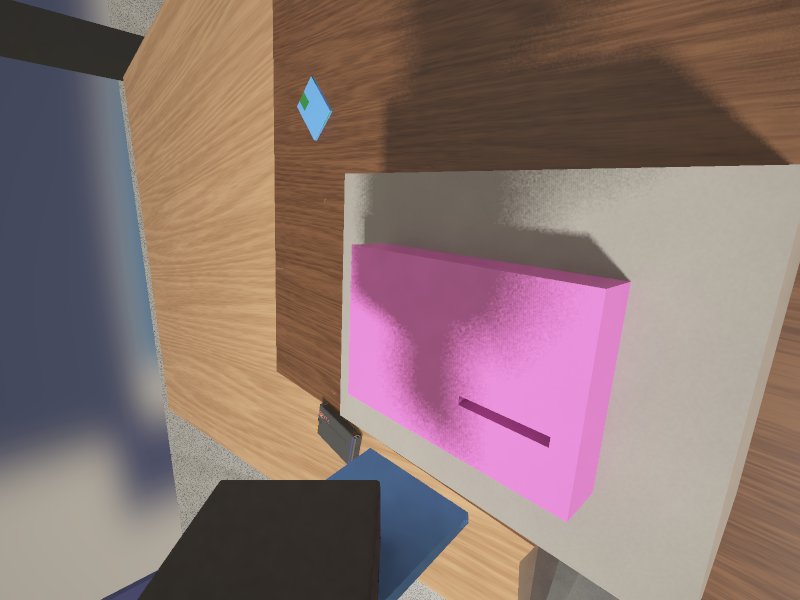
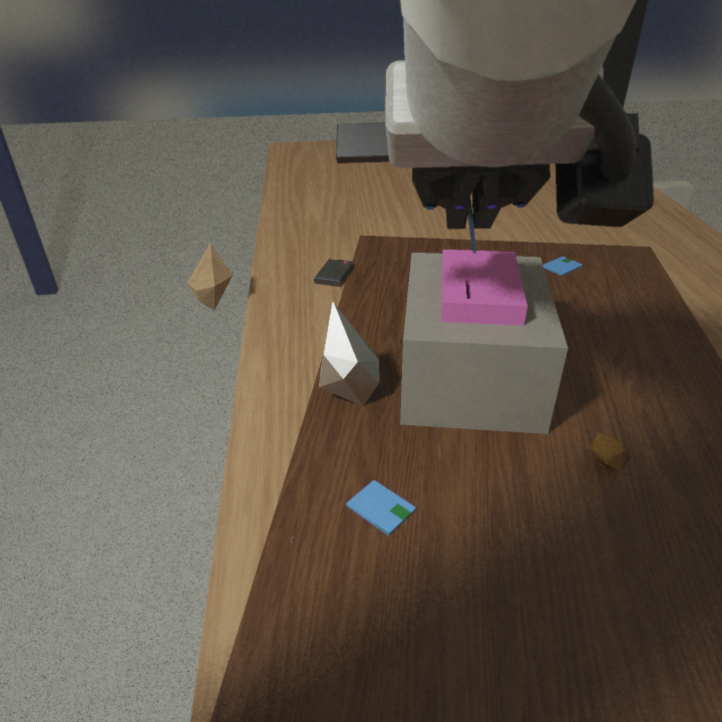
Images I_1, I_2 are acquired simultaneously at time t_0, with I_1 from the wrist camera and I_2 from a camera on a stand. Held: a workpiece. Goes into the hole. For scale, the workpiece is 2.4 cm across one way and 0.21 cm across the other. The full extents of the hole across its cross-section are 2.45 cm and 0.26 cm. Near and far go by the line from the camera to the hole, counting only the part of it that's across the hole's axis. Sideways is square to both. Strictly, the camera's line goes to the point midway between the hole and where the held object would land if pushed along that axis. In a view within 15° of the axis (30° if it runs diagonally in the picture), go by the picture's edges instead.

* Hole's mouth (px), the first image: [500, 419]
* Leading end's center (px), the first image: [414, 480]
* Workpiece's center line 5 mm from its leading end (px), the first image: [394, 497]
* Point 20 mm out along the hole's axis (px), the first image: [446, 451]
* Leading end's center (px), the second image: [473, 244]
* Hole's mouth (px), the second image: [468, 289]
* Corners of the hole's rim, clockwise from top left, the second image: [465, 280], [469, 280], [471, 298], [466, 298]
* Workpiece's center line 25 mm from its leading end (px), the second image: [469, 205]
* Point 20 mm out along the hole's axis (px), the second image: [471, 260]
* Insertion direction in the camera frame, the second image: [0.01, 0.81, 0.59]
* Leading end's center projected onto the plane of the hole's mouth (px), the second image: [468, 290]
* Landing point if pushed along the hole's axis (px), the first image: [507, 422]
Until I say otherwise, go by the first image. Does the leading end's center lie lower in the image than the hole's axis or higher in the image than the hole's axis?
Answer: Lower
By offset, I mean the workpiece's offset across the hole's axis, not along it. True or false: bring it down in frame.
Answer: False
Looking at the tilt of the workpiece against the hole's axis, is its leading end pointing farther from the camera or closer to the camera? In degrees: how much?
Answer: Closer, 8°
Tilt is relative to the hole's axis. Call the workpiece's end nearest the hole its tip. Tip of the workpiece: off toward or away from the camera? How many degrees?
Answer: Toward, 8°
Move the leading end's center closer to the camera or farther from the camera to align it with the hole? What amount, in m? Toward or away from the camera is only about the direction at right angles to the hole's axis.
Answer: Farther, 0.0015 m
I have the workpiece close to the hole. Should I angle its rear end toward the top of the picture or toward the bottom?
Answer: Top
